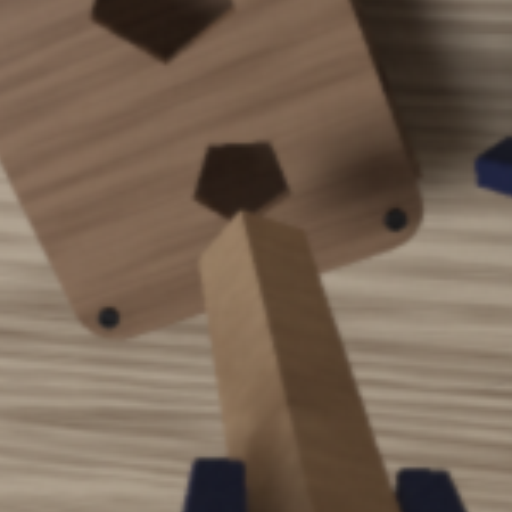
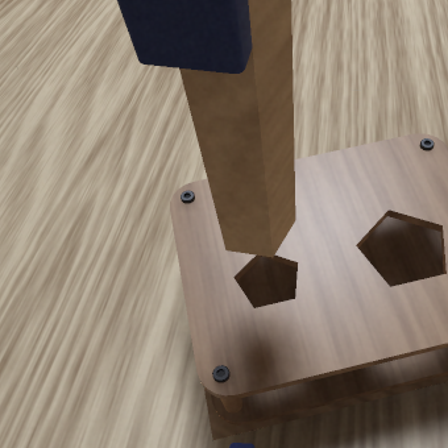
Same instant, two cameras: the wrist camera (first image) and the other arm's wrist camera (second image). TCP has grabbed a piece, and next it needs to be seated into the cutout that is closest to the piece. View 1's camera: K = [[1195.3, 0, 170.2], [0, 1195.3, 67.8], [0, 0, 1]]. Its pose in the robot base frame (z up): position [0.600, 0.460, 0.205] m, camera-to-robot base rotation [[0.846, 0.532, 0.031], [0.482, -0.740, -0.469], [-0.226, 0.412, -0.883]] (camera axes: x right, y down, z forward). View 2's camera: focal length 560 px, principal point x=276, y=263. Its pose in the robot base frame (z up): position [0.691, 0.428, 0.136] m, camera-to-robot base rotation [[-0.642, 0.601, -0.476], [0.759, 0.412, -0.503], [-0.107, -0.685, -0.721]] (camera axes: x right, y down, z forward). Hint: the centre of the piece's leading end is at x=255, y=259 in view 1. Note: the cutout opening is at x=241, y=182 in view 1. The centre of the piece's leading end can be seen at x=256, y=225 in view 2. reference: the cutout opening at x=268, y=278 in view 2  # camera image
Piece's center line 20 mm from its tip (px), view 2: x=248, y=169
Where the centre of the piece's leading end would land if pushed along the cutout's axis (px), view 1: x=249, y=185
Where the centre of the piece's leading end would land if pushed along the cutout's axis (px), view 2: x=265, y=283
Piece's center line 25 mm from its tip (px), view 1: x=277, y=349
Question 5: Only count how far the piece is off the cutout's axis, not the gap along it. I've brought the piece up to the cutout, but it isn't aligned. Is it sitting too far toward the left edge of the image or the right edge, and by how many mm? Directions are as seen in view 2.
The left edge, 1.0 mm
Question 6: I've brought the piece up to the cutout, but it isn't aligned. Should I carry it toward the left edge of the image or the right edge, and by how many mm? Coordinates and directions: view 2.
The right edge, 1.0 mm
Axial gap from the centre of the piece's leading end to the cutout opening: 25.4 mm
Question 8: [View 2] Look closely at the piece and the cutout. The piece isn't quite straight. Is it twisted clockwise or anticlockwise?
clockwise
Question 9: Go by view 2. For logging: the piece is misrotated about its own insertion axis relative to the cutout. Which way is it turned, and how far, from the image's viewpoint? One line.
clockwise 24 degrees
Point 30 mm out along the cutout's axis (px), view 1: x=247, y=271
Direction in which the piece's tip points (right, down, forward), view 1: [-0.05, -0.32, 0.95]
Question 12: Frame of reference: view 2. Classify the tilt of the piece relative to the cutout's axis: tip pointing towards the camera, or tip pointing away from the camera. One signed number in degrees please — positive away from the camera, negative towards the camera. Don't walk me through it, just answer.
4
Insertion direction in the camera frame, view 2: [0.06, 0.52, 0.85]
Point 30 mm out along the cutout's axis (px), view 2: x=258, y=208
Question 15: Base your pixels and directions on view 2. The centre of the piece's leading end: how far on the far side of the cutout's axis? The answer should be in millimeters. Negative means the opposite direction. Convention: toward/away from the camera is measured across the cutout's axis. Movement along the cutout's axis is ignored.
-1.1
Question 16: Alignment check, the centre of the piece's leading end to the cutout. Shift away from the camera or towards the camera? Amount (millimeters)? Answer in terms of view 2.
Away, 1.1 mm
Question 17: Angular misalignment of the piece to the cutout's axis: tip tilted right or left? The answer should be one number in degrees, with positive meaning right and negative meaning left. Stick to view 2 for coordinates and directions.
0
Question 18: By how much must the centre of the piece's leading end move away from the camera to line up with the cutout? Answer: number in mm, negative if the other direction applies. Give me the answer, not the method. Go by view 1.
-0.8
